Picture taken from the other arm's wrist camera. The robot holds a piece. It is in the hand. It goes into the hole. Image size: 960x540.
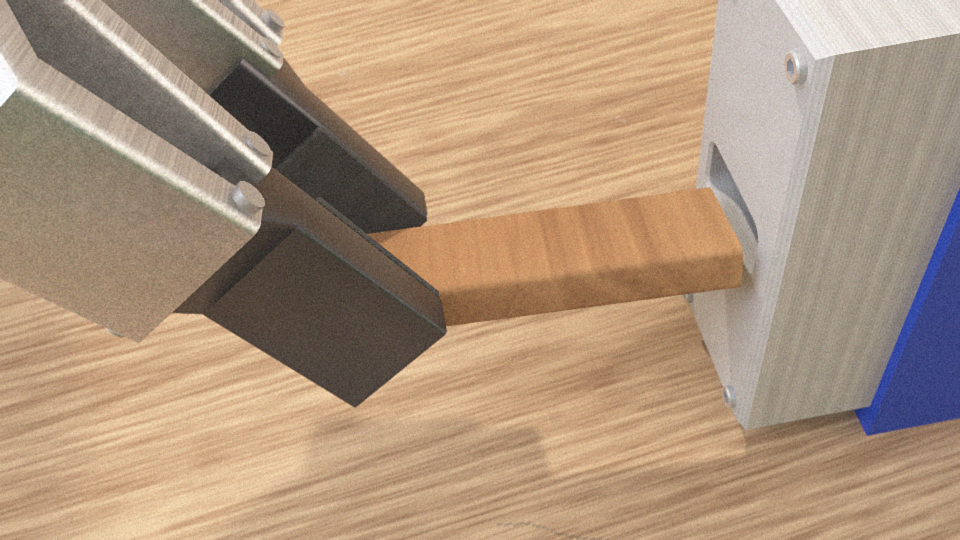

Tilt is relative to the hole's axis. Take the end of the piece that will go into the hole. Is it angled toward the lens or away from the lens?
Toward the lens
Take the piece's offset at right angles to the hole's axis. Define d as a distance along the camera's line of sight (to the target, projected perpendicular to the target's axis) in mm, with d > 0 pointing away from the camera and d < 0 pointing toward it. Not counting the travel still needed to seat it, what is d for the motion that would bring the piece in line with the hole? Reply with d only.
3.3
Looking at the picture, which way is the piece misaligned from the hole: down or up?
Down
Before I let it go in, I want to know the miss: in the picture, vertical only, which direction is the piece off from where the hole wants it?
Down
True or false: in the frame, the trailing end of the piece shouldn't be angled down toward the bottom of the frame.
False
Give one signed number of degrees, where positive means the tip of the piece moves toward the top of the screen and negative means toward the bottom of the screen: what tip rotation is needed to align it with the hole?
3
